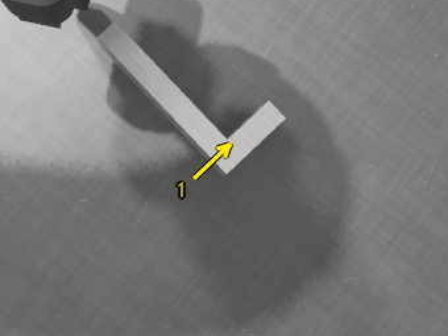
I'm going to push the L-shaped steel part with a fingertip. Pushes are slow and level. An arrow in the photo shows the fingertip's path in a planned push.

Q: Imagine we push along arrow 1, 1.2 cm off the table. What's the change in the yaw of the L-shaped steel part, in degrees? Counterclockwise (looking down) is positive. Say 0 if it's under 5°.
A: 19
